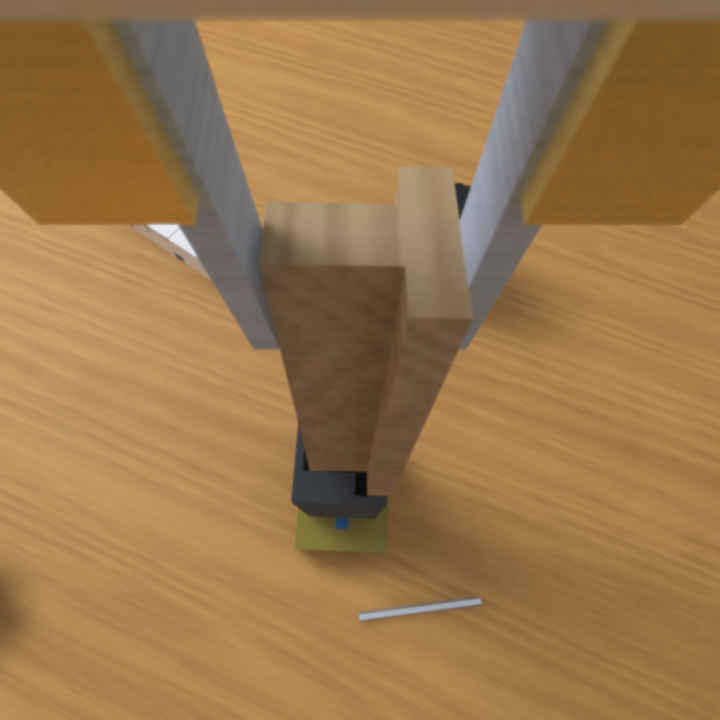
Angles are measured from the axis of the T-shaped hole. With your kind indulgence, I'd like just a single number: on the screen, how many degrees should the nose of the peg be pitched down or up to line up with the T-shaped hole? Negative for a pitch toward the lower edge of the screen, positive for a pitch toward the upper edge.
+6°
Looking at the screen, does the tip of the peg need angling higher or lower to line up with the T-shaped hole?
Higher
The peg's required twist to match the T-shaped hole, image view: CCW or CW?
CW
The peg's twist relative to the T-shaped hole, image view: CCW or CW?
CCW
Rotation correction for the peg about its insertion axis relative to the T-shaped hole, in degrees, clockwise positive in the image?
+2
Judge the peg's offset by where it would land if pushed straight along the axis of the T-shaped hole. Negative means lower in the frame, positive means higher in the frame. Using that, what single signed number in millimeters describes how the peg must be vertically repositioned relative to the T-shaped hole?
+1.5 mm
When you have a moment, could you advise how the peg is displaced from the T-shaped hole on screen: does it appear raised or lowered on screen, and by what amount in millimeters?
Lowered, 1.5 mm
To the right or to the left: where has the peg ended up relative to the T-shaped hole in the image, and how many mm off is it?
To the right, 3.7 mm
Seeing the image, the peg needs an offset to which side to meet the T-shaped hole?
The left
